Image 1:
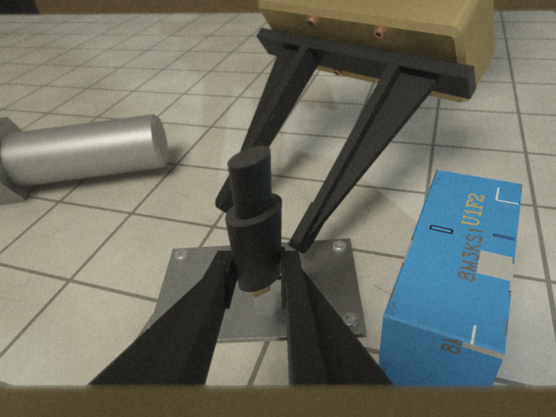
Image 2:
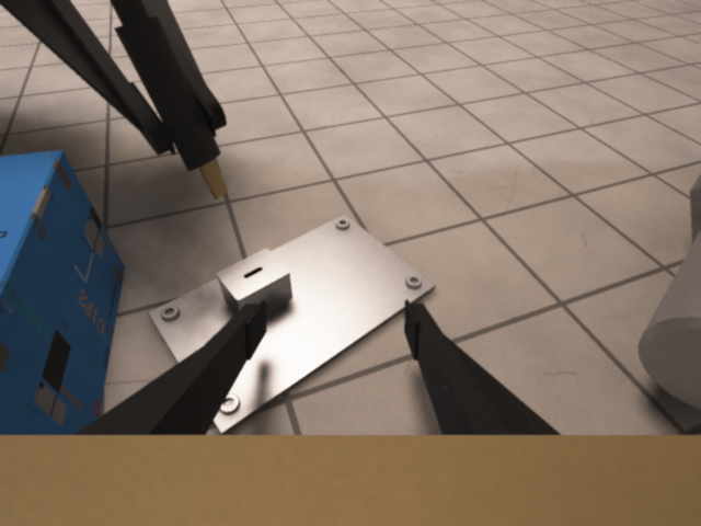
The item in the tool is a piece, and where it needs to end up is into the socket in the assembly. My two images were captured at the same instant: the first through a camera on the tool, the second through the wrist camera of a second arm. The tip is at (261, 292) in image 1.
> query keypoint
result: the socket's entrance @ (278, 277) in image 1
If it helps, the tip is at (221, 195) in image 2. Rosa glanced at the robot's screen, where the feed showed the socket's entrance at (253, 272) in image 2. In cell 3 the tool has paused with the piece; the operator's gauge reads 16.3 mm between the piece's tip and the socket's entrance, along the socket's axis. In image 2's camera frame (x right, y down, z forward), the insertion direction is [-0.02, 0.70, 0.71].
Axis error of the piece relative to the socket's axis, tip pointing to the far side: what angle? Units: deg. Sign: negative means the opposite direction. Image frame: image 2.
-17
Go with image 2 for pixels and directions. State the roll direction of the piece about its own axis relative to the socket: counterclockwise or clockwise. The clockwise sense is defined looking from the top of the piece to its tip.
counterclockwise
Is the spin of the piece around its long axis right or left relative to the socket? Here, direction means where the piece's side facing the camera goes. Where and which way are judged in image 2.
right
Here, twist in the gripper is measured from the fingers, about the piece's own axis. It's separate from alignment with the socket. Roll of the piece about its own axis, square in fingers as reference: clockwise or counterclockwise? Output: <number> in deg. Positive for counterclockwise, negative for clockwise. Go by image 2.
28
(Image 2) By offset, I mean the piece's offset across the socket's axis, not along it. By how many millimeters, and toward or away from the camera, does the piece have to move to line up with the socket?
20.8 mm toward the camera.
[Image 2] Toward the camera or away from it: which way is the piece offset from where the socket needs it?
Away
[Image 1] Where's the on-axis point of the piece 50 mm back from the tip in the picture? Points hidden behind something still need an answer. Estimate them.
(253, 208)
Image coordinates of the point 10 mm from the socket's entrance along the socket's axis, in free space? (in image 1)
(275, 259)
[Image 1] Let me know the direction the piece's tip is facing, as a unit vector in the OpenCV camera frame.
[0.00, 0.53, 0.85]
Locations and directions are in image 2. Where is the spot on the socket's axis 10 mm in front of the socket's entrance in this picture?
(248, 249)
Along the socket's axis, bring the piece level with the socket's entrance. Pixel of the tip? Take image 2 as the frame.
(231, 233)
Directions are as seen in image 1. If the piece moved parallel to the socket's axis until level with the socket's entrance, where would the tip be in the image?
(266, 324)
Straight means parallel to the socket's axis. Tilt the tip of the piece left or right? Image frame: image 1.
Right
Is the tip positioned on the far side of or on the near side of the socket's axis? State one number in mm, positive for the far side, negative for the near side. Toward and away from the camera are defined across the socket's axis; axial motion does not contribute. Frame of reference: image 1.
-20.1
